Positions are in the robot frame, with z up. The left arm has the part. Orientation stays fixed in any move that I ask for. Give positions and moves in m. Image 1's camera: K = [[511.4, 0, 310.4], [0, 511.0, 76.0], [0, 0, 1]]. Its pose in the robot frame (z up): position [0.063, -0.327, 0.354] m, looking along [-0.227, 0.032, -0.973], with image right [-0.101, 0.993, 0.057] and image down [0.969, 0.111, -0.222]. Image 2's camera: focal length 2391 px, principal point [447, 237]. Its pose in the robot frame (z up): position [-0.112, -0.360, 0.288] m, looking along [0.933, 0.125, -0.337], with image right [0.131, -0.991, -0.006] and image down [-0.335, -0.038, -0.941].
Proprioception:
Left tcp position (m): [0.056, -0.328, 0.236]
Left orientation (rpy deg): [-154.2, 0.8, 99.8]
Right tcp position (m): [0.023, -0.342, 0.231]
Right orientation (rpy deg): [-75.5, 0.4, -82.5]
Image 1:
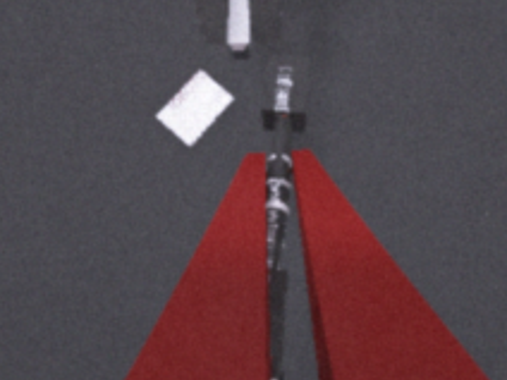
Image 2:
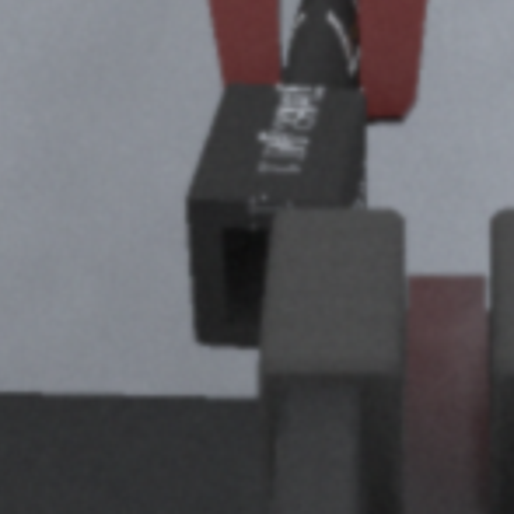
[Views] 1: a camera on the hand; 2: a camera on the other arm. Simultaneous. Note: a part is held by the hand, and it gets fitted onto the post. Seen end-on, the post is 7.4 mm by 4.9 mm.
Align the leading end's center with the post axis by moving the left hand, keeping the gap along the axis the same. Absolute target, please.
[0.058, -0.340, 0.236]
